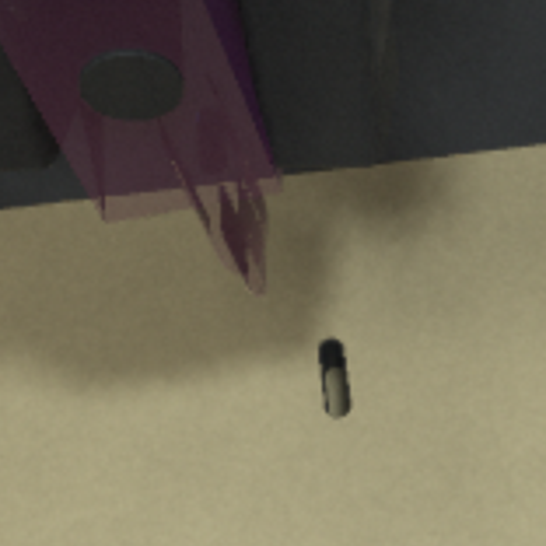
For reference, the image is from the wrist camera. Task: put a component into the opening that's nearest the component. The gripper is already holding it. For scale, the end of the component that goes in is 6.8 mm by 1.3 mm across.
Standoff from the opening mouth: 12.0 mm
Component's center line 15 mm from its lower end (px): x=201, y=141

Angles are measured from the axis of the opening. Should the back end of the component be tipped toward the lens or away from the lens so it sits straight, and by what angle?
Toward the lens, 2°

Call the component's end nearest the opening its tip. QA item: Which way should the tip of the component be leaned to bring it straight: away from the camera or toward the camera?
The tip should be leaned 2° away from the camera.
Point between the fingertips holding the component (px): x=177, y=120
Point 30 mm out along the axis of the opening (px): x=290, y=153
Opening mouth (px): x=334, y=377
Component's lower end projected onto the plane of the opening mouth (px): x=277, y=343
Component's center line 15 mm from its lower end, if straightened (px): x=227, y=141

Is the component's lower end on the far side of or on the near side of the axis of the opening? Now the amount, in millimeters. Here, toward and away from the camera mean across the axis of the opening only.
Far side, 4.3 mm

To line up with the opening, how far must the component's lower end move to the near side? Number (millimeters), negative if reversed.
4.3
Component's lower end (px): x=257, y=262
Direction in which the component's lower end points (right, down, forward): [0.07, 0.49, 0.87]
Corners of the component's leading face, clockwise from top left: x=246, y=228, x=263, y=225, x=268, y=296, x=251, y=299
